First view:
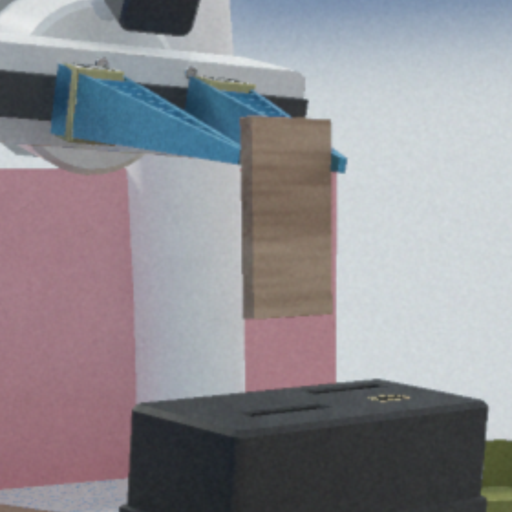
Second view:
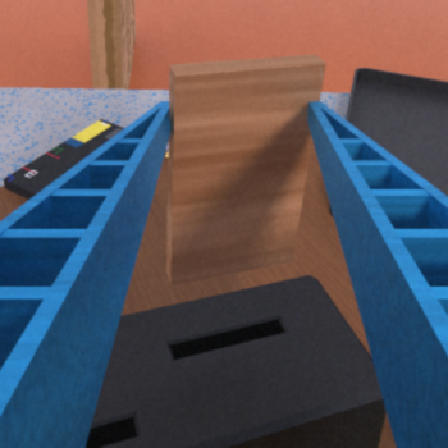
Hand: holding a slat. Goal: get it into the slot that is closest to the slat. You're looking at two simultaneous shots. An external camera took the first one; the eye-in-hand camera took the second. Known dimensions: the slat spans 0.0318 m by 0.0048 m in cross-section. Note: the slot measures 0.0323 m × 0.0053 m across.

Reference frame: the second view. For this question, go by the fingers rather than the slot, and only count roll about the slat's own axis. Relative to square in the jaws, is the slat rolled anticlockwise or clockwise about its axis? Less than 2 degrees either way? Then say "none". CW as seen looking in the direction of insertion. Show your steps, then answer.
Across its tip, its midline runs from (168, 278) to (288, 255)
Square in the fingers, that would run from (167, 263) to (292, 270)
So it's rolled about 19° anticlockwise
So: Anticlockwise

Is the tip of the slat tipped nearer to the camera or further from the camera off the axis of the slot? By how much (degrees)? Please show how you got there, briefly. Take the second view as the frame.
If it were straight, the slat would be seen about 50° from end-on
It's seen about 44° from end-on
Its back end leans 50 - 44 = 6° nearer to the camera, so its tip points further from the camera
So: Further, 6 degrees

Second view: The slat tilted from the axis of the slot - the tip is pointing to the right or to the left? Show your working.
Tip at (230, 267)
50 mm back along its center line: (247, 93)
If it were straight, that would be at (238, 82)
The difference has a component of 9.1 px to the right
At about 4.75 px/mm, that's 9.1 / 4.75 = 1.9 mm
Its back end leans asin(1.9 / 50) = 2° that way, so its tip points to the left
So: Left

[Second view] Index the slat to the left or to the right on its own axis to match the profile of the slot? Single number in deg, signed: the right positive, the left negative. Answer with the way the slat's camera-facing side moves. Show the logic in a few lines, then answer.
Across its tip, its midline runs from (168, 278) to (288, 255)
Matched to the slot, that would run from (168, 279) to (287, 255)
So it's rolled about 1° to the left
So: 1

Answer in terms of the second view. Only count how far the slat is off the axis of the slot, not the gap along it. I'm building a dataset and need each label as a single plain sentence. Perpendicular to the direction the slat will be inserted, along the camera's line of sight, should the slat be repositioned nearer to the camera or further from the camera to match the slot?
It should be repositioned further from the camera.

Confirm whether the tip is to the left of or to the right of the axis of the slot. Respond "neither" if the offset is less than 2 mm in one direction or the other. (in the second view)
neither

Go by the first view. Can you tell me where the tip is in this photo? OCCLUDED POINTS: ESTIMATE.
(288, 316)

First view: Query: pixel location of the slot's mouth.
(284, 409)

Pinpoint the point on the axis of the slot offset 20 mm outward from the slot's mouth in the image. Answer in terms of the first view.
(289, 342)

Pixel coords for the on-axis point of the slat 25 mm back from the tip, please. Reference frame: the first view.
(287, 229)

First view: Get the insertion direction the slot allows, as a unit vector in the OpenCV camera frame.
[-0.04, 0.98, 0.20]

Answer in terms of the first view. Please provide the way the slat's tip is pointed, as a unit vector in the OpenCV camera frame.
[0.03, 0.99, 0.12]

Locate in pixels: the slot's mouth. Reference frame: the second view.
(228, 336)

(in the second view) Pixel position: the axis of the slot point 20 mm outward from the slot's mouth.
(231, 280)

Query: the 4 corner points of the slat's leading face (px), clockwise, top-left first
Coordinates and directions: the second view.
(166, 271), (284, 249), (291, 262), (170, 286)

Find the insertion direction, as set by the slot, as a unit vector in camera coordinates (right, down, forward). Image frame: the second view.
[-0.04, 0.90, 0.44]

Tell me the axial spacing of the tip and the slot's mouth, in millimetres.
27.0 mm

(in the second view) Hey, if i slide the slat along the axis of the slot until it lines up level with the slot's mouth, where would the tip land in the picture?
(227, 344)

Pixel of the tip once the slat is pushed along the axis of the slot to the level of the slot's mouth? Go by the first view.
(281, 408)
